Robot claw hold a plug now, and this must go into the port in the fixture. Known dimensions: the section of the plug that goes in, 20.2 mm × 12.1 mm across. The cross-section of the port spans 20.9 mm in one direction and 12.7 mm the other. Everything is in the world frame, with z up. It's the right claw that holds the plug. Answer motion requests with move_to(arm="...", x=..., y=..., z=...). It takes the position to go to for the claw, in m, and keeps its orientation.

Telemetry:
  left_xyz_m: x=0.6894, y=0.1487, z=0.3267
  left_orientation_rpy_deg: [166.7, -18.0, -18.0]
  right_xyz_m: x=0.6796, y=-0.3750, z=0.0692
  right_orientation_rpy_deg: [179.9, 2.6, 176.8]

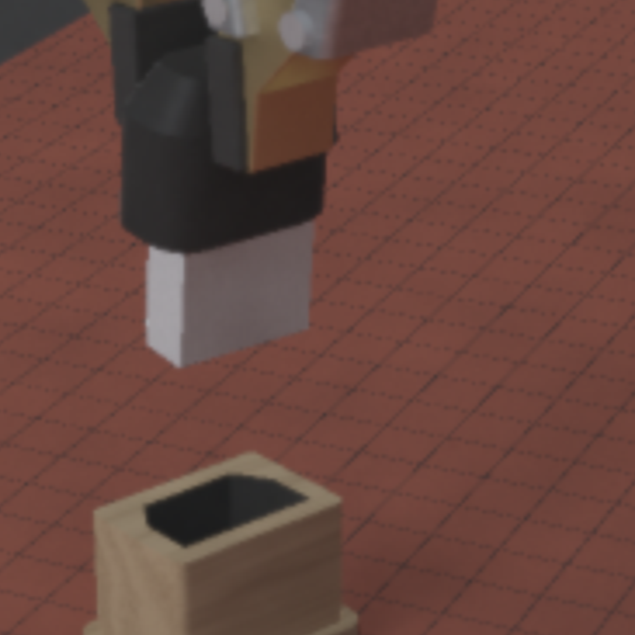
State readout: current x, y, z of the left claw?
x=0.6894, y=0.1487, z=0.3267
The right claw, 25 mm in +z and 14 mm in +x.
move_to(arm="right", x=0.6936, y=-0.3750, z=0.0942)
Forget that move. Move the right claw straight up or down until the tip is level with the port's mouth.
move_to(arm="right", x=0.6796, y=-0.3750, z=0.0496)
